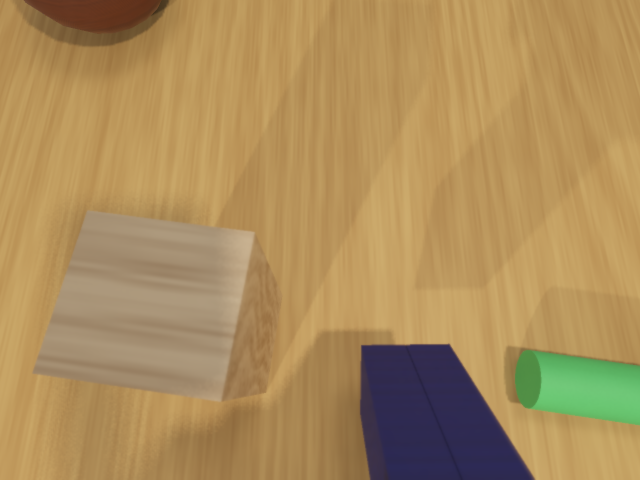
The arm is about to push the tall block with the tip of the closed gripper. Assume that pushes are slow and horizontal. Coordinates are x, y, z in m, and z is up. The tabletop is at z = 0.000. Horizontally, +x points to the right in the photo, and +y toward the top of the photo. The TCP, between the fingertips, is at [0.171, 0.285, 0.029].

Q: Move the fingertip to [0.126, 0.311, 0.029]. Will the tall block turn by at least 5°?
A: Yes

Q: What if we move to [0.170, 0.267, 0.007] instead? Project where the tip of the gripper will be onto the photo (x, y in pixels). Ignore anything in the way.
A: [389, 436]

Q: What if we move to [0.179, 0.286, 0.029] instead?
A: [430, 369]
